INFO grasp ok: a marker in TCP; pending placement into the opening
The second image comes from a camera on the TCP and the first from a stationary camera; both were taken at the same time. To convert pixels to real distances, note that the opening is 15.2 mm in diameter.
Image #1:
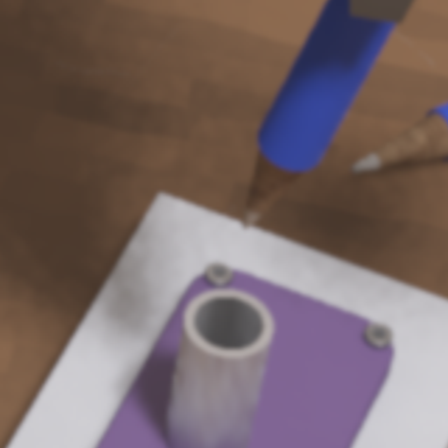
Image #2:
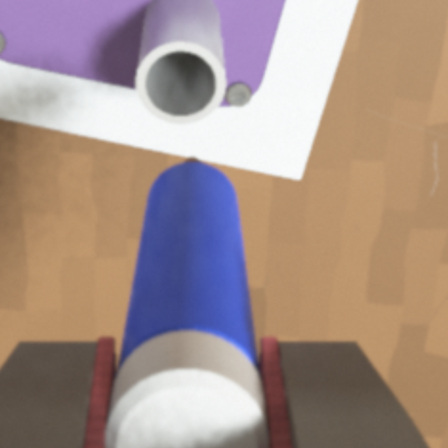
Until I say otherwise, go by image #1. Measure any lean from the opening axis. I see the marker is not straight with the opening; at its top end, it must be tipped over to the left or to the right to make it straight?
It must be tipped to the left.

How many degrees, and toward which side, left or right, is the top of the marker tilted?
12 degrees, right

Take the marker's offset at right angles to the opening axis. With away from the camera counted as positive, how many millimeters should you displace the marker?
2 mm
